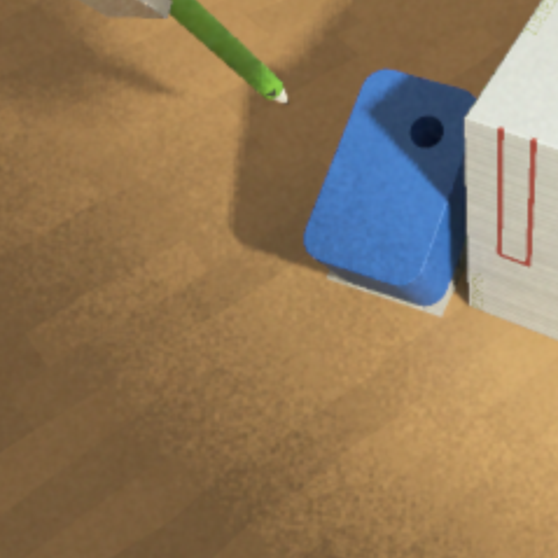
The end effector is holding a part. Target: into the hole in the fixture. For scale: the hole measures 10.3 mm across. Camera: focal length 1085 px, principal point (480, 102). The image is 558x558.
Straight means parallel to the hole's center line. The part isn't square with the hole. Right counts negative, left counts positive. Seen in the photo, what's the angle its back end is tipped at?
3°
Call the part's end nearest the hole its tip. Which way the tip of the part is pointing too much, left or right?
It points too much to the right.
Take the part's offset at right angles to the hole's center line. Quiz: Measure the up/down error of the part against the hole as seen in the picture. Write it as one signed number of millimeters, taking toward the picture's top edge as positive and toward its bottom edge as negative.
+10 mm
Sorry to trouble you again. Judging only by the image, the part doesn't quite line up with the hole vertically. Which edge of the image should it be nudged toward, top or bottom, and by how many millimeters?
Bottom, 10 mm
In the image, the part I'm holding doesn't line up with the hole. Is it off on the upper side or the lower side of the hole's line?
upper
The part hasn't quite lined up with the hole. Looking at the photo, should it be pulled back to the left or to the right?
It should be pulled back to the right.
